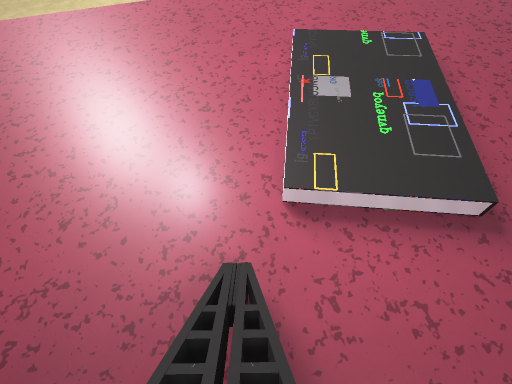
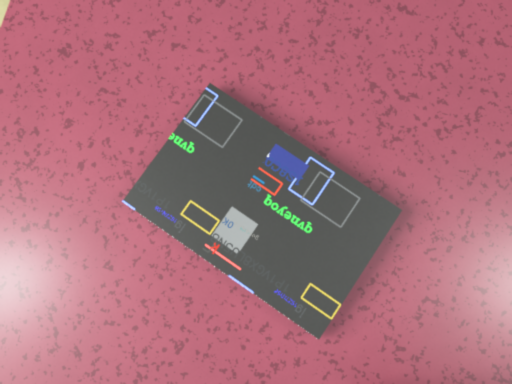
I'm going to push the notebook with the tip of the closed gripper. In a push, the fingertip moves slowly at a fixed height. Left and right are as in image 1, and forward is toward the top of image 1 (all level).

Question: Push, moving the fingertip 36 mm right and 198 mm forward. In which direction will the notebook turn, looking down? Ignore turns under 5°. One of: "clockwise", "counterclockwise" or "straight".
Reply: straight

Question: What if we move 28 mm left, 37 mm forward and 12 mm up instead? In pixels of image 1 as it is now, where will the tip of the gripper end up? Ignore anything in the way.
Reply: [175, 183]

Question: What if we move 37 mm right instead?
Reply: [329, 271]

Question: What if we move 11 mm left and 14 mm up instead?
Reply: [204, 258]
